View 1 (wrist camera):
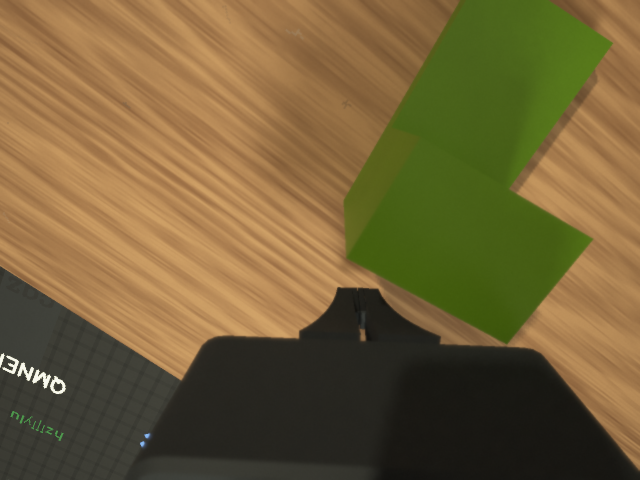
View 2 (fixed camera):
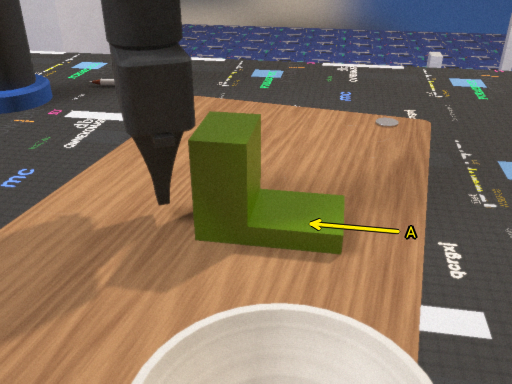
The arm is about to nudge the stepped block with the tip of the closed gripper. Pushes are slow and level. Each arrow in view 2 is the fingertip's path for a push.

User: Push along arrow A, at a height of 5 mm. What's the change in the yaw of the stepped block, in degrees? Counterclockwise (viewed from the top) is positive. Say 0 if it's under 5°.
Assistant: 0
